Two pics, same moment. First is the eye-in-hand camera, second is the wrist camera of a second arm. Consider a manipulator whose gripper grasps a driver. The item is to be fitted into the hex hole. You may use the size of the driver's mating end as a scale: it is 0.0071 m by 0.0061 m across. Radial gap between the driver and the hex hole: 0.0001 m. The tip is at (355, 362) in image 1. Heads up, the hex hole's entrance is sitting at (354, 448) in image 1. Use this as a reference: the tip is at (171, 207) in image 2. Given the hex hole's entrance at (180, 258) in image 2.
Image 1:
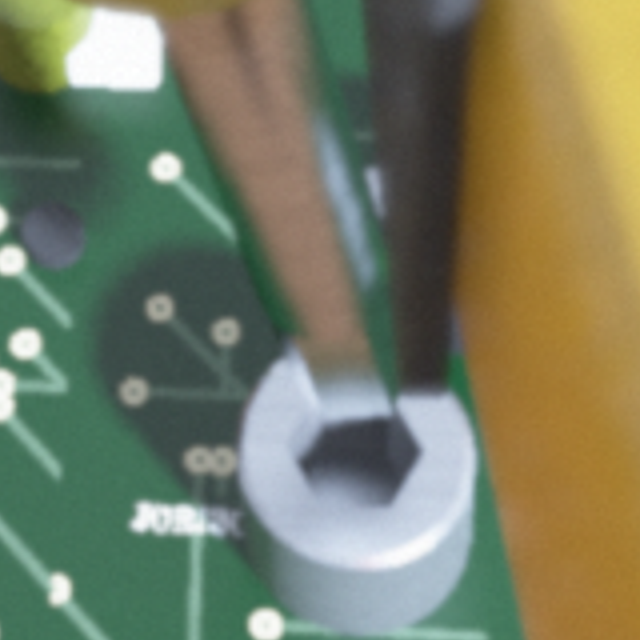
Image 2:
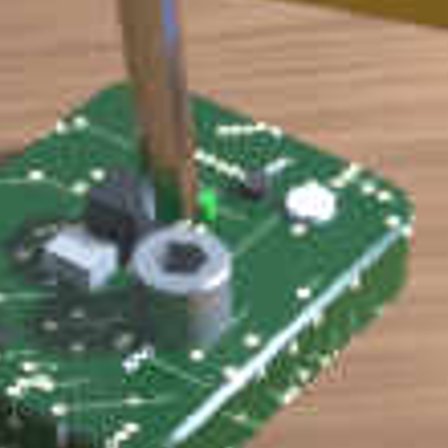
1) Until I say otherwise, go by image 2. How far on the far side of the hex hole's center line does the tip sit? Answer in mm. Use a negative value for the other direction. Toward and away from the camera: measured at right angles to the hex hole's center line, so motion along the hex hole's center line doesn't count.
0.9
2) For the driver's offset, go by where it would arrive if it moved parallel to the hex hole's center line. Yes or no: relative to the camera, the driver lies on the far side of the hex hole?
Yes
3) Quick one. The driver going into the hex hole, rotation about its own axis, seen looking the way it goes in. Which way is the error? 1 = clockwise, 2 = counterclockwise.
2
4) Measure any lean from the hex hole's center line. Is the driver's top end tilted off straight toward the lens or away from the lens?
Toward the lens, 7.3 degrees.
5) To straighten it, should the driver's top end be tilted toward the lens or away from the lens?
Away from the lens, 7.3 degrees.
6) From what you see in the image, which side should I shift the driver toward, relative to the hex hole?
The right
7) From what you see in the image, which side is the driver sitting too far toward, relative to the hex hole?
The left
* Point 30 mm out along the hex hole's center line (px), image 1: (352, 172)
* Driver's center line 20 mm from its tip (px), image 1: (290, 177)
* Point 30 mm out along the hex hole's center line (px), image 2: (181, 51)
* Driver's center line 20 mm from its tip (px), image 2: (157, 82)
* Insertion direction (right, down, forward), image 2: [-0.04, 0.65, 0.76]
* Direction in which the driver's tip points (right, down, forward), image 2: [0.04, 0.55, 0.83]
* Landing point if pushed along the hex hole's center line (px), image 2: (171, 253)
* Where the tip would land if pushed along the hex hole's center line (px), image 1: (355, 422)
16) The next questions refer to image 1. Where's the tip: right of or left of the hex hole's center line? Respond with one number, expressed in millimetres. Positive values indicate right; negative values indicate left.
0.1
